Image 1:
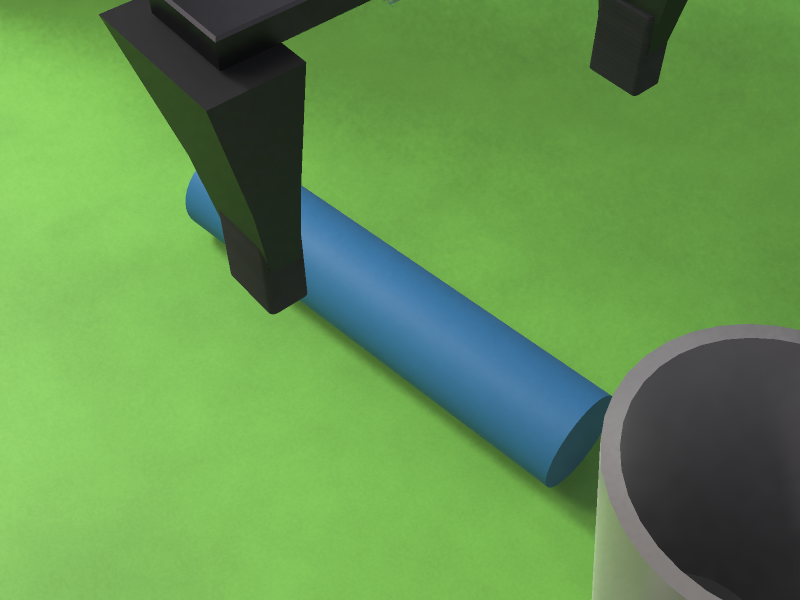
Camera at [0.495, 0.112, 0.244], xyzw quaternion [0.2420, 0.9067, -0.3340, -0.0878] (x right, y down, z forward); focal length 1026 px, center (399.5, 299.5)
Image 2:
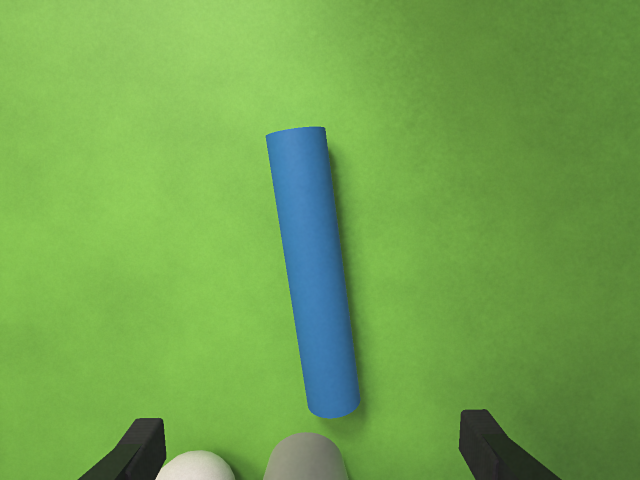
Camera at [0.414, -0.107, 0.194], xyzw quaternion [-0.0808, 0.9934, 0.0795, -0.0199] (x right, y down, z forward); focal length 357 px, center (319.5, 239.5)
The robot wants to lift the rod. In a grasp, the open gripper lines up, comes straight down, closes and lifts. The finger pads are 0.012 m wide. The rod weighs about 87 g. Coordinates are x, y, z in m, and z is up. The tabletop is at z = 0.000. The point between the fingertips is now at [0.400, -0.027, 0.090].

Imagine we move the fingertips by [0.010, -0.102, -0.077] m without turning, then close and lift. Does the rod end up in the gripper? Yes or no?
Yes
